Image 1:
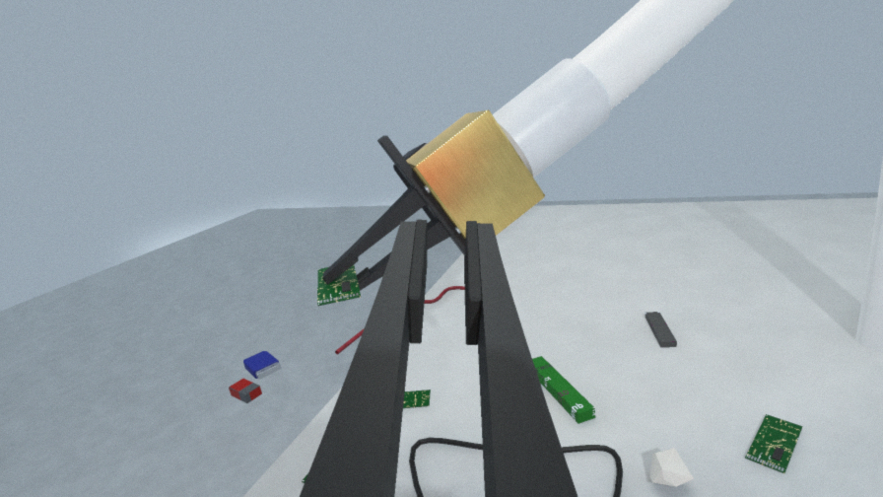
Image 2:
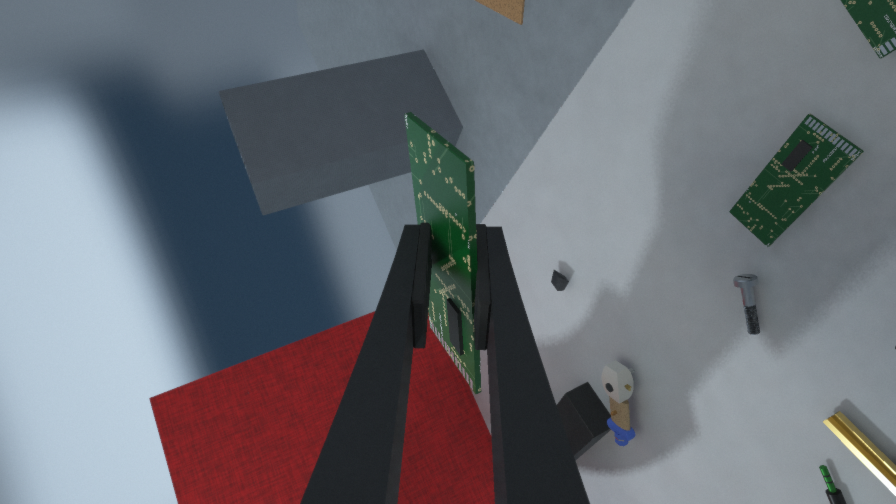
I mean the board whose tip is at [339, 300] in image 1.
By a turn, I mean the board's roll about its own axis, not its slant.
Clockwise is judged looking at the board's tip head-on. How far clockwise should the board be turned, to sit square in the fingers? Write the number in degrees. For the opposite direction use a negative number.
-28.4
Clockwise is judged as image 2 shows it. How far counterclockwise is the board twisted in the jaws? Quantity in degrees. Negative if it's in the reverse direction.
+28.4
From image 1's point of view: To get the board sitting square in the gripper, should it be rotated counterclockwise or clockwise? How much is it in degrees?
Counterclockwise, 28.4 degrees
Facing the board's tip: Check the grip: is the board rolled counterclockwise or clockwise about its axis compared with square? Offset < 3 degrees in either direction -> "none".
Clockwise
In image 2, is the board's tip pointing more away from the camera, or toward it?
Away
